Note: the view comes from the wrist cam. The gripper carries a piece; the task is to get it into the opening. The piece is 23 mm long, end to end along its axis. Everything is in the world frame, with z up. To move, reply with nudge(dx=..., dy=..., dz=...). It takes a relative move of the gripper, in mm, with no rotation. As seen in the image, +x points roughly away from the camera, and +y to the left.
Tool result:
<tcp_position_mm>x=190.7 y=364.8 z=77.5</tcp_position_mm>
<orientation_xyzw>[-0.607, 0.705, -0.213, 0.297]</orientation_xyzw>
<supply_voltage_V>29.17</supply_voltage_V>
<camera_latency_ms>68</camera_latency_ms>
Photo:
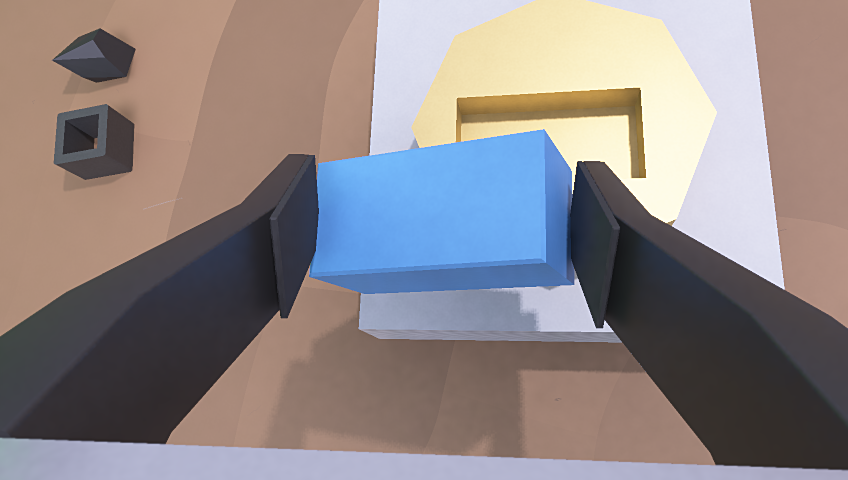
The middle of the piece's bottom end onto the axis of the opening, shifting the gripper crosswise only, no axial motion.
nudge(dx=34.1, dy=-21.6, dz=0.0)
